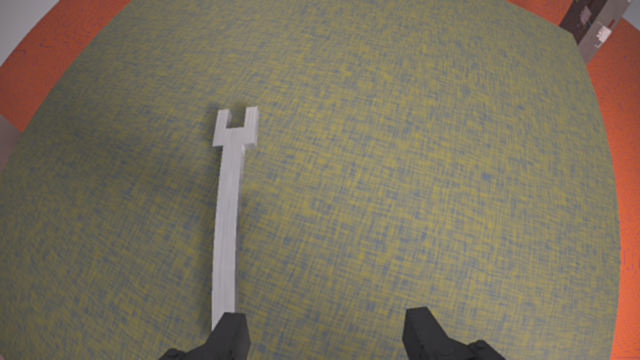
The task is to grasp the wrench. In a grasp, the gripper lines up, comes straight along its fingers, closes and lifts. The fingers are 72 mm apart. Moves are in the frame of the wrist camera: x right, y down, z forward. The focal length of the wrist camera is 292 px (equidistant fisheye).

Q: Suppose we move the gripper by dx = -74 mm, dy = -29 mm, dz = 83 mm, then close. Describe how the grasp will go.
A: It's held firmly, and lifts cleanly.
